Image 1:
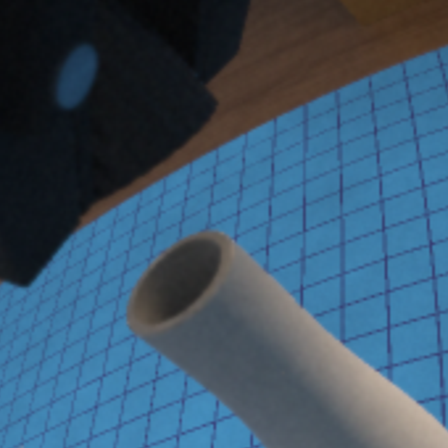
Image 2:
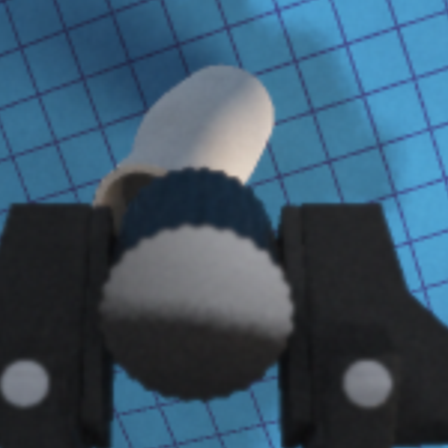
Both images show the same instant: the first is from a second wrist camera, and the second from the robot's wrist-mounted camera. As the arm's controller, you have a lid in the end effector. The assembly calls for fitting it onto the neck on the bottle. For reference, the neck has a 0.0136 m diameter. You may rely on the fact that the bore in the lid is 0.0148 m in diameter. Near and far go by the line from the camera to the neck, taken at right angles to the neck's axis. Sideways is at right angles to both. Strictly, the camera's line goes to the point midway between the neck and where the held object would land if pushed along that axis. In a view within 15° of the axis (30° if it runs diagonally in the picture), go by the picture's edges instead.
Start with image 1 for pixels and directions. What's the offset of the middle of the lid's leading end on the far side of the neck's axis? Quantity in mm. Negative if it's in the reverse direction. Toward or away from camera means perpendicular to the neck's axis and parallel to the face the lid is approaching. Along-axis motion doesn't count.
+5.4

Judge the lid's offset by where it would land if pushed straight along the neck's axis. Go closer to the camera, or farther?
Closer.

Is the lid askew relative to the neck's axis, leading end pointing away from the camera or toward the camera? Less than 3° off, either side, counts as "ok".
toward

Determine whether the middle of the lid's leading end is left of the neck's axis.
no

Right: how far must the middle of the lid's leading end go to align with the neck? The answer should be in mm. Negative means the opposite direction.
-7.4

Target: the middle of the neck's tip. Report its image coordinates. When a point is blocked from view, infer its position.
(175, 280)

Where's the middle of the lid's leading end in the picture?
(135, 151)

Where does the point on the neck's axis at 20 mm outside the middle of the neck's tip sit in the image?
(11, 159)

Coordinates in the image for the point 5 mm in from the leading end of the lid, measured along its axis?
(100, 114)

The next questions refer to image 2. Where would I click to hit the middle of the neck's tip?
(141, 213)

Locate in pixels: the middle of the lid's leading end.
(196, 241)

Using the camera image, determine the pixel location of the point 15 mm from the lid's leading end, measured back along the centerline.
(196, 287)

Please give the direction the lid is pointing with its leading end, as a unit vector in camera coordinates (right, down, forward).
[0.00, -0.19, 0.98]

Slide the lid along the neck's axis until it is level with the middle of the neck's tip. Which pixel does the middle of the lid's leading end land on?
(209, 217)

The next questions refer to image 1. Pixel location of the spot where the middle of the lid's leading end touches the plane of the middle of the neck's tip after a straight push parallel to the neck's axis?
(208, 214)
